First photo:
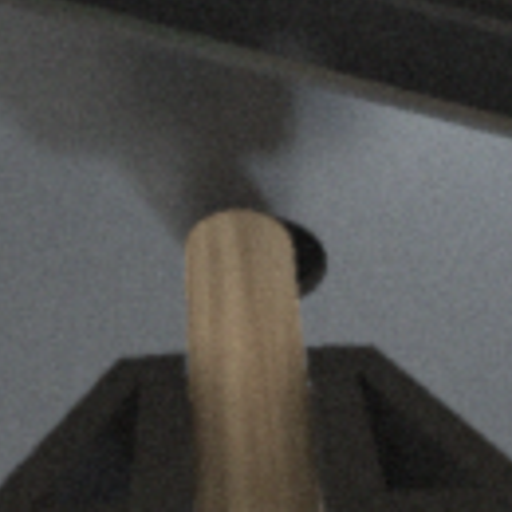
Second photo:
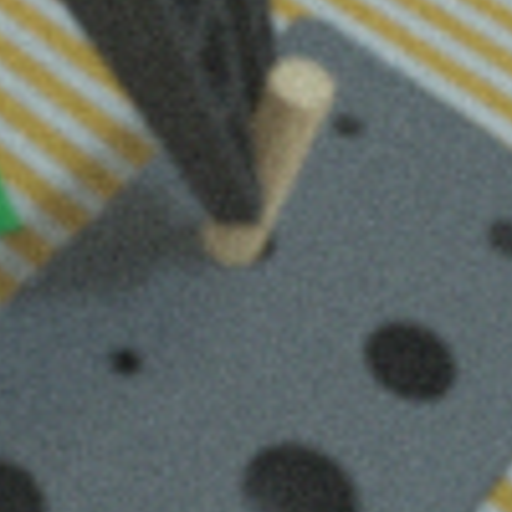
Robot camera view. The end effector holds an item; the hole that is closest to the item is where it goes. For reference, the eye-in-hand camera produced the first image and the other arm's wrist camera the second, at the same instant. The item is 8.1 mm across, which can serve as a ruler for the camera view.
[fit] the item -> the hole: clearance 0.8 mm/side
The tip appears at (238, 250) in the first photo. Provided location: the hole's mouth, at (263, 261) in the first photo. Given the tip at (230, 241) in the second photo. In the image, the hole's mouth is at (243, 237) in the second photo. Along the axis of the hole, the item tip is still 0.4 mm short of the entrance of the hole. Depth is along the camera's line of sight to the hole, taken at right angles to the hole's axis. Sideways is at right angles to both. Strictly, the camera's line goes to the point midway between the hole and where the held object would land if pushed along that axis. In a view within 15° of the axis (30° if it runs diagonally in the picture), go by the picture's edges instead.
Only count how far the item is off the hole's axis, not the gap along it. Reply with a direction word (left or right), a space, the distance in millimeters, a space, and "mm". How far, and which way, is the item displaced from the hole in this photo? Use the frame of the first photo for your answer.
left 1.9 mm
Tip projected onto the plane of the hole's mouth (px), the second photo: (230, 242)
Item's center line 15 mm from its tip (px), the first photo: (251, 430)
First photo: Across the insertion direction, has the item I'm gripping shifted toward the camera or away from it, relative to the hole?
It has shifted toward the camera.
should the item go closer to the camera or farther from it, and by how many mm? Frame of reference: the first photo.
farther from the camera, 1.5 mm
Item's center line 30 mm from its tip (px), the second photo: (294, 102)
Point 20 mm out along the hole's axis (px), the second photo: (286, 155)
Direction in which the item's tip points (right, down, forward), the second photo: [-0.15, 0.61, 0.78]
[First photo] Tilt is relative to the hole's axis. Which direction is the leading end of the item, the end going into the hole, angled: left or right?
left
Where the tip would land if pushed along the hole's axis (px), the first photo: (238, 246)
